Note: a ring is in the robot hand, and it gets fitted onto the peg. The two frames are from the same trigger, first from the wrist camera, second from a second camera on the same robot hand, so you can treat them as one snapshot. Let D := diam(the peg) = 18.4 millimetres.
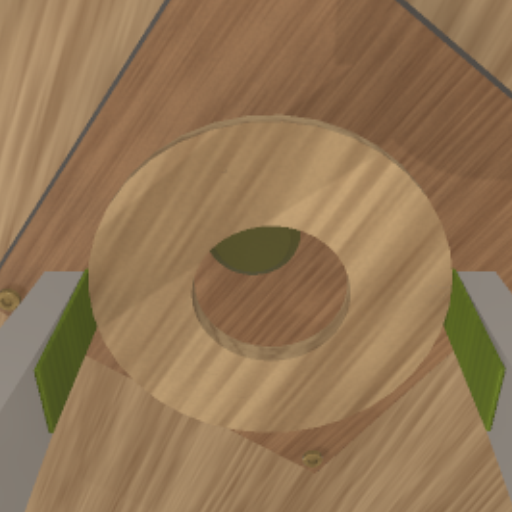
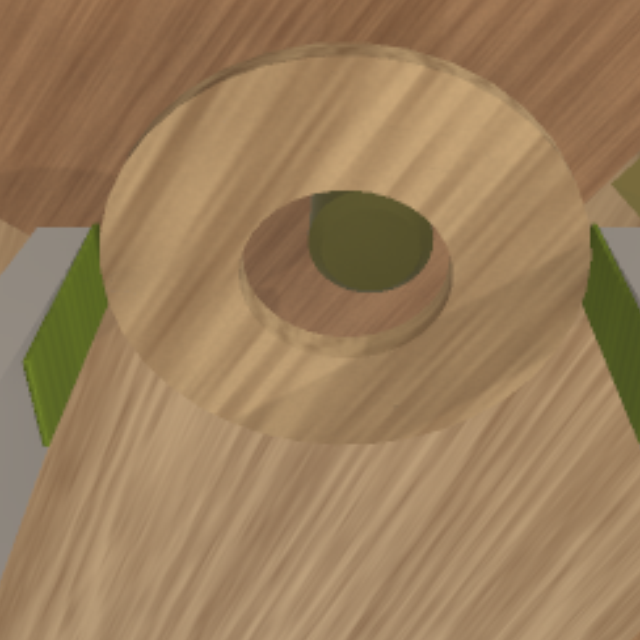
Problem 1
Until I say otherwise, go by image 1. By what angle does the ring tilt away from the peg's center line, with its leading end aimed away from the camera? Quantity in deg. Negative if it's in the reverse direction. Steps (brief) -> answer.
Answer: Leading end at (271, 284)
10 mm back along its center line: (271, 317)
If it were straight, that would be at (271, 319)
The difference has a component of 2.1 px toward the camera
At about 4.92 px/mm, that's 2.1 / 4.92 = 0.4 mm
Its rear end leans asin(0.4 / 10) = 2° that way, so its leading end points away from the camera
Answer: 2
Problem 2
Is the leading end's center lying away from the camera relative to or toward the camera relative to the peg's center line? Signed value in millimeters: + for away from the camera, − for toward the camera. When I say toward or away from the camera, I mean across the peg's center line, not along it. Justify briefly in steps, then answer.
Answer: Image 1: leading end at (271, 284), peg at (252, 239)
Image 2: leading end at (346, 259), peg at (371, 250)
Let g be the gap along the axis, d the offset away from image 1's camera, and s the offset to the right in image 1
s ≈ 3.7 mm
In image 1 it looks 7.8 mm out along the axis: 0.5 g + 0.87 d - 0.03 s = 7.8
In image 2 it looks 1.1 mm out along the axis: 0.57 g - 0.82 d - 0.07 s = 1.1
Solving: g = 8.5 mm, d = 4.2 mm
Answer: 4.2
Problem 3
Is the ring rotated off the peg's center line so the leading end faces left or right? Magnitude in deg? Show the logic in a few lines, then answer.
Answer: Leading end at (271, 284)
10 mm back along its center line: (271, 317)
If it were straight, that would be at (271, 319)
The difference has a component of 0.2 px right
At about 6.11 px/mm, that's 0.2 / 6.11 = 0.0 mm
Its rear end leans asin(0.0 / 10) = 0° that way
Answer: 0 degrees
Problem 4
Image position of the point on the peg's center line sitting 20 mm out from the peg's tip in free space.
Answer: (248, 303)
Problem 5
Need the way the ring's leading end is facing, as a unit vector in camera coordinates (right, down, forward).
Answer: [-0.02, -0.43, 0.90]
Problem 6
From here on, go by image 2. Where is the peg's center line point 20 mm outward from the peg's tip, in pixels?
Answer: (375, 343)
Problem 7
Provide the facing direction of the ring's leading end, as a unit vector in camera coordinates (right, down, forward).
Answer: [-0.01, -0.50, 0.86]
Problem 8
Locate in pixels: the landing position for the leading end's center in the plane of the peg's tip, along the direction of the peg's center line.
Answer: (346, 225)
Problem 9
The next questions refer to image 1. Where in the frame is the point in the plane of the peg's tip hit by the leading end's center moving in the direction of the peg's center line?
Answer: (271, 259)
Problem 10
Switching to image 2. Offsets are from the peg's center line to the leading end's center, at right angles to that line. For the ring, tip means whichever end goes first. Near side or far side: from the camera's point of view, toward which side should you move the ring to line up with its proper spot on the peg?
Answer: Far side
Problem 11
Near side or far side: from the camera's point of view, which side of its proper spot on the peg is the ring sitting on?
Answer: Near side
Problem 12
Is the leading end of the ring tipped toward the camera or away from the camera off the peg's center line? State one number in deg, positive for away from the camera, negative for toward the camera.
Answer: -2
